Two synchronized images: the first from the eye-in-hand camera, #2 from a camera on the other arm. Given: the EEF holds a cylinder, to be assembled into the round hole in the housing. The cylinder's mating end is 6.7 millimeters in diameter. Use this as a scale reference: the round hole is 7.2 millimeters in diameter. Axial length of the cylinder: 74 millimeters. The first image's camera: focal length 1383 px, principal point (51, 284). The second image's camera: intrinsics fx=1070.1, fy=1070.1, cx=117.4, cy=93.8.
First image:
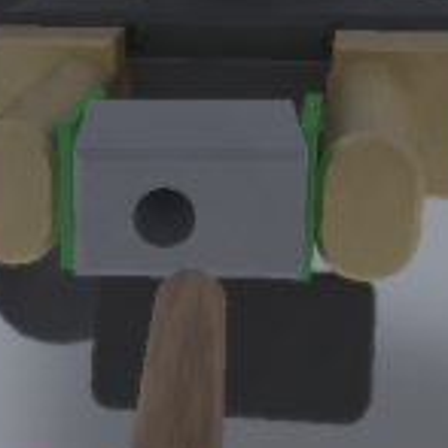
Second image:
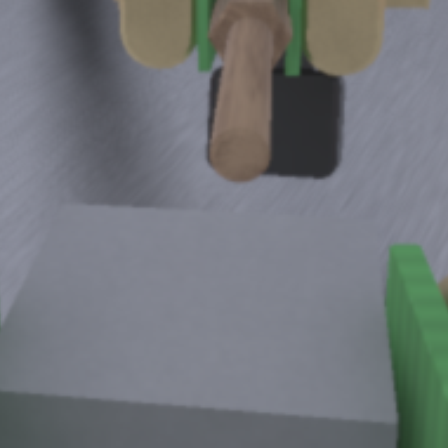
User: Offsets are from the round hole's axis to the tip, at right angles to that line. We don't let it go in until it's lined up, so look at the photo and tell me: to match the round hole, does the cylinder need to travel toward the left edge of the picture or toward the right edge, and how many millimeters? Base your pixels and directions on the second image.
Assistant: Toward the left edge, 2.9 mm
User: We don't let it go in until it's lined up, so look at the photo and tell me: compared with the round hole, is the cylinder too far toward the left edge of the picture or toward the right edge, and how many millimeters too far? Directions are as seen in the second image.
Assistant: Toward the right edge, 2.9 mm
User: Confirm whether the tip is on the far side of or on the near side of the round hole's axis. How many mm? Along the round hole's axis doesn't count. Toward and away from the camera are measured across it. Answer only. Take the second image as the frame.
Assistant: near side, 0.5 mm
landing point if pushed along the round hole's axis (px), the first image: (190, 218)
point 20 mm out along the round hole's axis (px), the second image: (206, 183)
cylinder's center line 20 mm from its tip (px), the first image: (183, 380)
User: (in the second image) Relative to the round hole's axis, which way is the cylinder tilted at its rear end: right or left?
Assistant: left
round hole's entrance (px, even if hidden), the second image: (184, 280)
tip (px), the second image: (239, 157)
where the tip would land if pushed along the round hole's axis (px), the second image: (218, 281)
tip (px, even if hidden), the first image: (191, 300)
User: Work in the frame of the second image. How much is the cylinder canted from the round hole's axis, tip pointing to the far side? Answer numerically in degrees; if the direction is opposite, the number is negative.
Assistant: -1
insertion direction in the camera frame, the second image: [-0.17, 0.35, -0.92]
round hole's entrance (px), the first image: (164, 218)
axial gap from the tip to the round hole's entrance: 27.1 mm
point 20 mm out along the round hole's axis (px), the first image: (160, 274)
